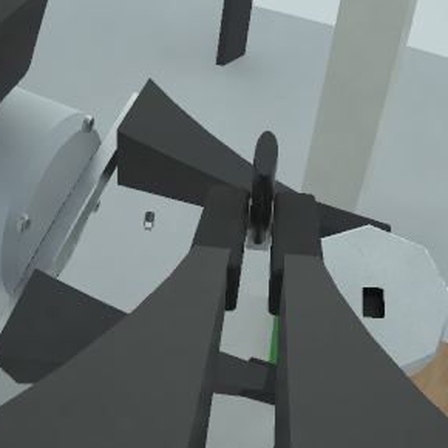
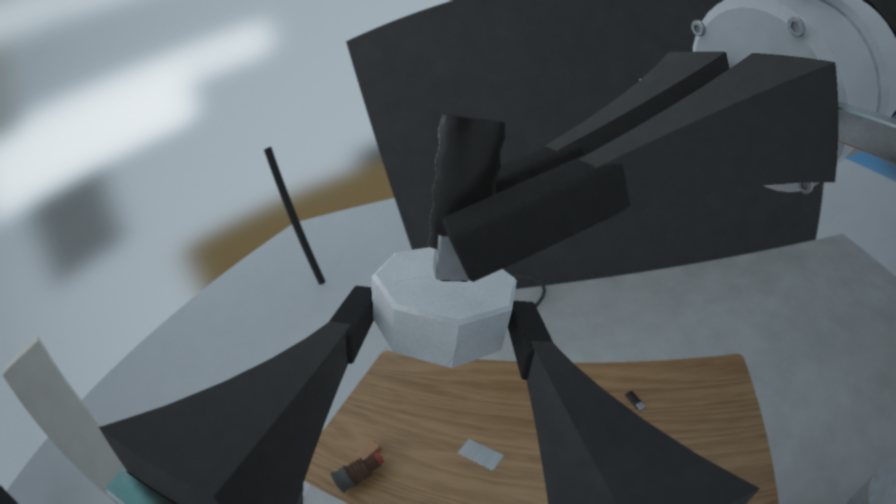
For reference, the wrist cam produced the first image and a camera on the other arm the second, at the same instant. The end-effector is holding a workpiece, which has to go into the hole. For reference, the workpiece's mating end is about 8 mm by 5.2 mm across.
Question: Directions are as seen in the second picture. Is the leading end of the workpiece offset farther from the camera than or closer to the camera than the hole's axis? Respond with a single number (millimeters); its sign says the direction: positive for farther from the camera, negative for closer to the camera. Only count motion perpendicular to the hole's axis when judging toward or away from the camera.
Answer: -31.1
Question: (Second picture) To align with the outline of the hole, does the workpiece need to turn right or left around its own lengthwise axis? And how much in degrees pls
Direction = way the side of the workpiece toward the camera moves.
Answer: 0.0°
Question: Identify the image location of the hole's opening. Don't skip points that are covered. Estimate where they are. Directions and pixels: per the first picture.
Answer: (373, 302)
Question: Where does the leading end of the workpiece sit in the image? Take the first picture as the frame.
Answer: (258, 235)
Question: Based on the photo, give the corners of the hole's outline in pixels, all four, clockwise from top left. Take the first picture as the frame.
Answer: (361, 286), (383, 287), (385, 318), (362, 317)
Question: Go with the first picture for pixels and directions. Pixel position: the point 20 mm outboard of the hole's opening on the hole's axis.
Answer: (394, 266)
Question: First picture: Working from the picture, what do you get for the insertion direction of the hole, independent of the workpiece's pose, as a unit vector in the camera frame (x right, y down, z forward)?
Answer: [-0.07, 0.69, 0.72]
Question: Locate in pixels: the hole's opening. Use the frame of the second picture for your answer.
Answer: (452, 276)
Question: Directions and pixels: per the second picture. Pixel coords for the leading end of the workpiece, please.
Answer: (453, 273)
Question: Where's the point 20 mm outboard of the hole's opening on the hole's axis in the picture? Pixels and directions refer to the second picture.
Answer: (461, 214)
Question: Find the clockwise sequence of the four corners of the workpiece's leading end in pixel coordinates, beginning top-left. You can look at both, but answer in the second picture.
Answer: (432, 266), (471, 268), (476, 281), (434, 280)
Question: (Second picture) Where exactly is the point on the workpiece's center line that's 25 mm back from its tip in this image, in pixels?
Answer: (471, 143)
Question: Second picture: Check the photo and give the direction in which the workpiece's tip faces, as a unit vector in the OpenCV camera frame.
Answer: [-0.11, 0.90, 0.42]
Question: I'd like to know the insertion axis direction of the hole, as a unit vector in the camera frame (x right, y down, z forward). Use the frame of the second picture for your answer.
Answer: [-0.11, 0.90, 0.42]
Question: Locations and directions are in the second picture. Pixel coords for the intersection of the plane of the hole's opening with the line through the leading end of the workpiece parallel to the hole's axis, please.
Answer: (444, 343)
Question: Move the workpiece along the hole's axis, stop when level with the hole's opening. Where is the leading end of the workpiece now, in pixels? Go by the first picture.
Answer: (255, 271)
